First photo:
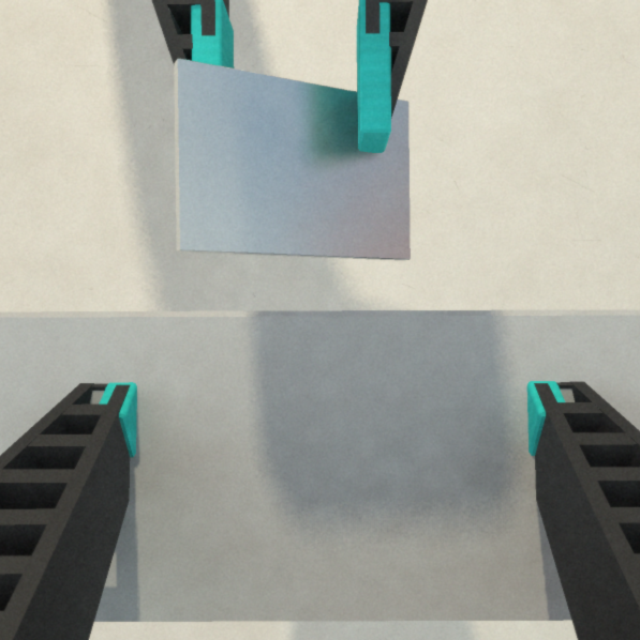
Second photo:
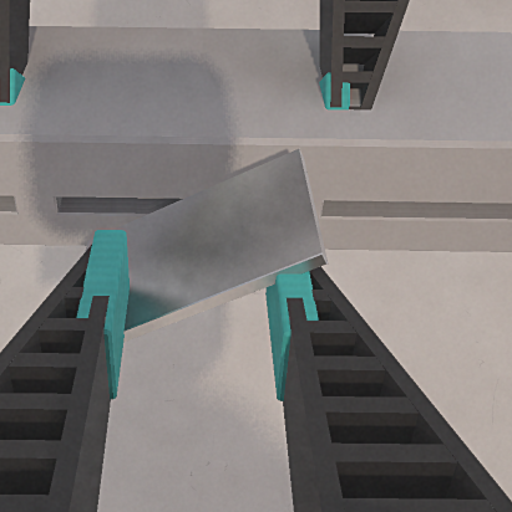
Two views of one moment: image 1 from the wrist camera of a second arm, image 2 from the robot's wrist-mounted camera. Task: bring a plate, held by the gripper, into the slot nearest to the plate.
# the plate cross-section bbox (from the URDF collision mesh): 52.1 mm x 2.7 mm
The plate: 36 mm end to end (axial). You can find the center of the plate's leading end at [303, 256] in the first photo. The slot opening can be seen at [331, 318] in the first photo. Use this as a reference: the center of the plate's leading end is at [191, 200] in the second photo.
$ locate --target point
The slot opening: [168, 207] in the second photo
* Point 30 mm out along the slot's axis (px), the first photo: [331, 187]
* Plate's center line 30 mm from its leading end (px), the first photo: [301, 111]
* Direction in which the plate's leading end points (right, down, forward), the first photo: [0.01, 1.00, 0.01]
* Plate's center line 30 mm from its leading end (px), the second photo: [189, 290]
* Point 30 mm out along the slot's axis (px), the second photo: [161, 296]
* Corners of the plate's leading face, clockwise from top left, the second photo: [87, 240], [299, 148], [304, 157], [94, 248]
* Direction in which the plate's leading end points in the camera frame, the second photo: [0.01, -0.57, 0.82]
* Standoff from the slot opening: 12.0 mm
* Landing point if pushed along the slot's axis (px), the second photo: [192, 168]
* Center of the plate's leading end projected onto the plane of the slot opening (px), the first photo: [303, 313]
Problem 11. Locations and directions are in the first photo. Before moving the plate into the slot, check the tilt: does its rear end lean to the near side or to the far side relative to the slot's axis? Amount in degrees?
Near side, 5 deg
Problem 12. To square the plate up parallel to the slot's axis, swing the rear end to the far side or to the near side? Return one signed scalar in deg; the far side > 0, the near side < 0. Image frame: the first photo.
5
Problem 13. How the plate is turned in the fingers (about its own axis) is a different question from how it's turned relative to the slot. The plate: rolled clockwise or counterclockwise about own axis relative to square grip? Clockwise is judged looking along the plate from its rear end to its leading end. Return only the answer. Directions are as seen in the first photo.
Counterclockwise
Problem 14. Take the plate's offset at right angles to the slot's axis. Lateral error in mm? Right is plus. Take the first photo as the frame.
-6.1 mm
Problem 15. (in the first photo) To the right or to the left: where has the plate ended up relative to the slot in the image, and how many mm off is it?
To the left, 6.1 mm
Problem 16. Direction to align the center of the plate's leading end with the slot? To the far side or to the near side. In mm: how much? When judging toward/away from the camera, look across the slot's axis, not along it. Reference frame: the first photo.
Far side, 11.6 mm
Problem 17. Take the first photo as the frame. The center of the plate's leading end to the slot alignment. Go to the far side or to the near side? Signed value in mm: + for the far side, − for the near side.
11.6
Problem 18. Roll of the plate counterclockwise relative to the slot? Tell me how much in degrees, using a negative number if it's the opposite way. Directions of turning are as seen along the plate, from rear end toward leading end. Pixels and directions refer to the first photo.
28
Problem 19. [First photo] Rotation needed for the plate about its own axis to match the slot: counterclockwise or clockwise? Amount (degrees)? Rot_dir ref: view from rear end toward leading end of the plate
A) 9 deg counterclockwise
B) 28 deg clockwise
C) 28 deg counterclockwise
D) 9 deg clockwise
B
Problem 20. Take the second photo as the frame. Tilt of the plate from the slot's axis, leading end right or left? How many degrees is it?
0 deg
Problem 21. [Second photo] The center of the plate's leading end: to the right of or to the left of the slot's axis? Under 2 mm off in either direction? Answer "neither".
Right
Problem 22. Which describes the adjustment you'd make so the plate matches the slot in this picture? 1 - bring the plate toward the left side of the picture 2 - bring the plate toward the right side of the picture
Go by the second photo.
1
